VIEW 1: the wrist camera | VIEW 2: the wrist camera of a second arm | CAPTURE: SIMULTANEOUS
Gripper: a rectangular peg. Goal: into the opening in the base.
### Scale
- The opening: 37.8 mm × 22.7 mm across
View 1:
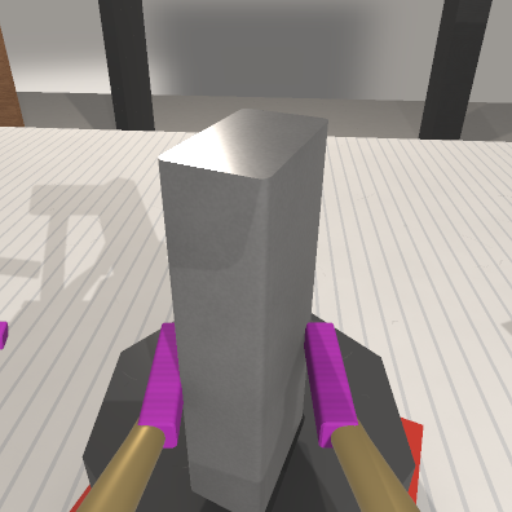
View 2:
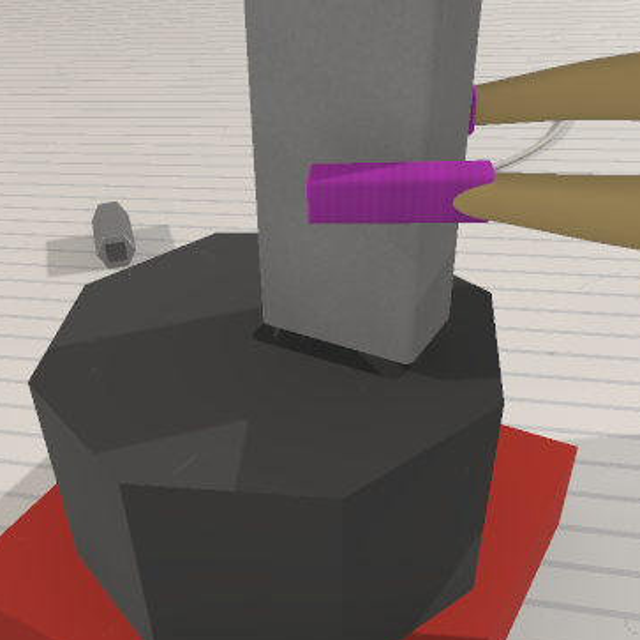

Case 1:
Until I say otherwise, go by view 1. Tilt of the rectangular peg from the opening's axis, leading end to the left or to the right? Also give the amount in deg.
0.0°
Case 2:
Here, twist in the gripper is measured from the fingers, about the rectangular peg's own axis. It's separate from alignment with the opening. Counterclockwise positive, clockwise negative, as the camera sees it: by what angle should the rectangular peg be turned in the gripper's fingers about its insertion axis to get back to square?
25.1°
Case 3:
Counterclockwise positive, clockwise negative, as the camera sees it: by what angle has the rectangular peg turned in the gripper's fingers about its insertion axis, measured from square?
-25.1°
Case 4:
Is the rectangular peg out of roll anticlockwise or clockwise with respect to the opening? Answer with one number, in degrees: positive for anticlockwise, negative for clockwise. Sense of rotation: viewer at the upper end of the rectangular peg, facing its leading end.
-1.1
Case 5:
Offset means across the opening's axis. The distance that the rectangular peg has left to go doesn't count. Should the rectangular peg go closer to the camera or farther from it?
Farther
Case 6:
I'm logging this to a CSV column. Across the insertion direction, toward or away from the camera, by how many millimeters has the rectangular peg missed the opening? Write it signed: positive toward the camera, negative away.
2.7
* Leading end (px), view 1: (250, 448)
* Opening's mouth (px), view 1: (254, 449)
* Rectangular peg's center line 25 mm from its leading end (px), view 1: (251, 392)
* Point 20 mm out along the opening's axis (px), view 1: (255, 407)
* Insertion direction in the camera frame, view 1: [0.00, 0.89, 0.46]
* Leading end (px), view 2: (354, 318)
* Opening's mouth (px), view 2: (343, 333)
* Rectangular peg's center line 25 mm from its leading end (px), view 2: (356, 216)
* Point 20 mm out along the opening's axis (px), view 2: (343, 255)
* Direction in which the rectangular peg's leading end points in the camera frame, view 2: [0.09, 0.77, 0.64]
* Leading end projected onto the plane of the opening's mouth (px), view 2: (354, 336)
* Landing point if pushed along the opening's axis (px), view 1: (250, 457)
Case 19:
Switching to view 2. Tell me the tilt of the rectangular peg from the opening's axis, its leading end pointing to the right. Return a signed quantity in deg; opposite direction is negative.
0.0
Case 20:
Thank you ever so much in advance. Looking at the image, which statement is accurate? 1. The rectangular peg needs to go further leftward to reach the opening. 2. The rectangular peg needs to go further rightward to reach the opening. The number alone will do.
1
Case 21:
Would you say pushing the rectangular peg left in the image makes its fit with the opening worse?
No
